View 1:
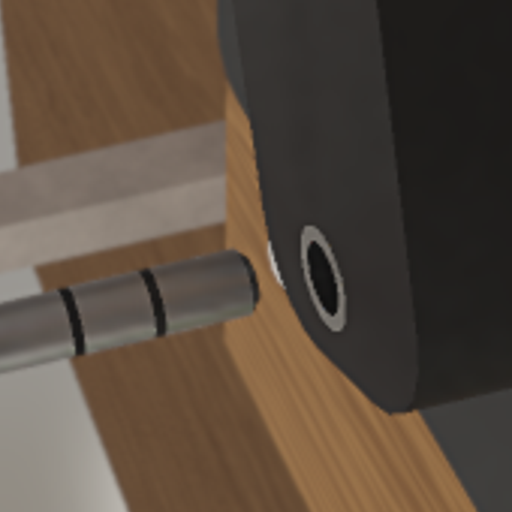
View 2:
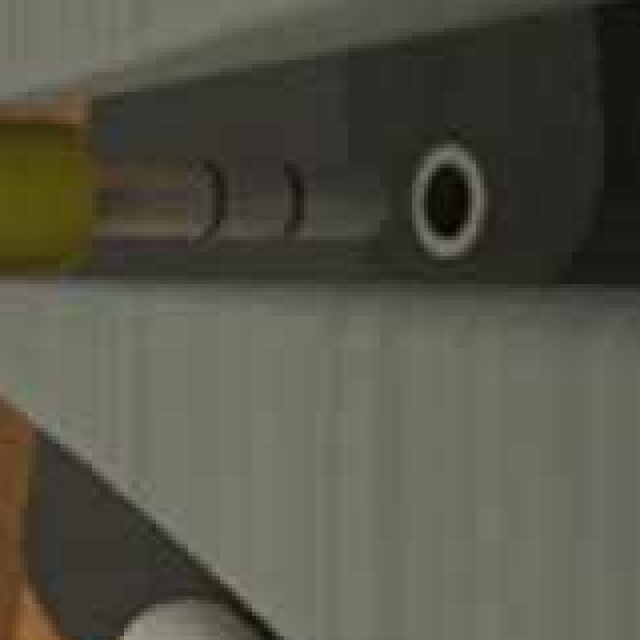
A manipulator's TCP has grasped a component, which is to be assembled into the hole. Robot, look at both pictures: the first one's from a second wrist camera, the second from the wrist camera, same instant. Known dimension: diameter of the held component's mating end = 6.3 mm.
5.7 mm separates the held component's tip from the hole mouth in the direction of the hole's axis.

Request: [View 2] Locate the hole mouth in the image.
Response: [447, 201]
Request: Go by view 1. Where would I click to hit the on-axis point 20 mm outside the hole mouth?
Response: [106, 328]
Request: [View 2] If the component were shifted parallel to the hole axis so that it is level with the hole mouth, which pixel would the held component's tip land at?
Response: [427, 202]
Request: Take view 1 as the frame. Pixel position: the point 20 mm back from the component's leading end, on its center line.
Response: [38, 329]
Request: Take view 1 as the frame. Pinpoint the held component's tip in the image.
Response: [250, 279]
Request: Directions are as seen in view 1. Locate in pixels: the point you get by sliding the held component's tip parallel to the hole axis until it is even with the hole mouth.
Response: [310, 265]
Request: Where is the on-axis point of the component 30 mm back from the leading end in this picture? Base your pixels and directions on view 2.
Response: [62, 198]
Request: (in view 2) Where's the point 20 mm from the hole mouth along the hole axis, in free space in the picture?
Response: [246, 198]
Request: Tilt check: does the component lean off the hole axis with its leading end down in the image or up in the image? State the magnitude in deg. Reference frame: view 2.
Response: 0 deg
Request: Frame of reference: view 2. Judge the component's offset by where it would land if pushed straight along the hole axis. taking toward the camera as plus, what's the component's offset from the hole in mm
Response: -2.8 mm
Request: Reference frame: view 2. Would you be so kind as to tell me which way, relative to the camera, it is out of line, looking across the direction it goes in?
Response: Away from the camera
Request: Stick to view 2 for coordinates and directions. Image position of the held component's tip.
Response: [373, 202]
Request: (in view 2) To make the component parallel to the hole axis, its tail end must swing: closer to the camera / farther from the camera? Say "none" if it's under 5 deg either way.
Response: none
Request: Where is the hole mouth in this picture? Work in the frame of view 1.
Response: [323, 278]
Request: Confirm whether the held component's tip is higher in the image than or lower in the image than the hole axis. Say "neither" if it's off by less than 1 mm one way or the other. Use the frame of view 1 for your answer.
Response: higher
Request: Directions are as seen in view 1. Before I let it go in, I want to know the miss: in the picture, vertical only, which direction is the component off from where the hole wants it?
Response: Up
